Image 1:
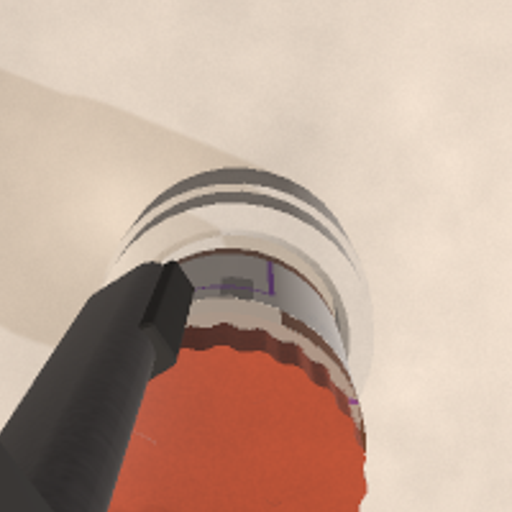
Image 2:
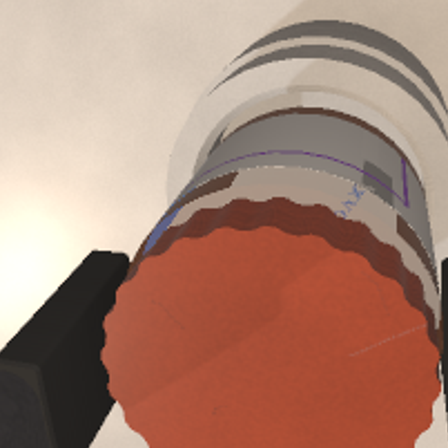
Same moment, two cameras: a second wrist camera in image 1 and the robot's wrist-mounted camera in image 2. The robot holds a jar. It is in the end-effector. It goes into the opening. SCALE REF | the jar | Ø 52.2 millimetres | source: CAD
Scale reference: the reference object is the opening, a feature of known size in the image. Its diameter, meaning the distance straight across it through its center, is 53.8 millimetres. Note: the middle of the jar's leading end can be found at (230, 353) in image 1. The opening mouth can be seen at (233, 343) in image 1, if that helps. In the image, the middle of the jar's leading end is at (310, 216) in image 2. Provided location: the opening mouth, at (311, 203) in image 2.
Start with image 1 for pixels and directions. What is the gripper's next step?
It's lined up and straight, so slide it straight in.
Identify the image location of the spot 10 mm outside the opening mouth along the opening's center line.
(232, 356)
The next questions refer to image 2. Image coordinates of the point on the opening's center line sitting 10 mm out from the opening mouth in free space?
(307, 219)
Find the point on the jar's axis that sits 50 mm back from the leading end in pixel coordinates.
(282, 322)
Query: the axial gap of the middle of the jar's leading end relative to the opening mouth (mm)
8.9 mm
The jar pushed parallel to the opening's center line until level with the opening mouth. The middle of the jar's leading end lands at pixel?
(313, 203)
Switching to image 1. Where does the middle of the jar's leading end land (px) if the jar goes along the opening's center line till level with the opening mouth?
(231, 342)
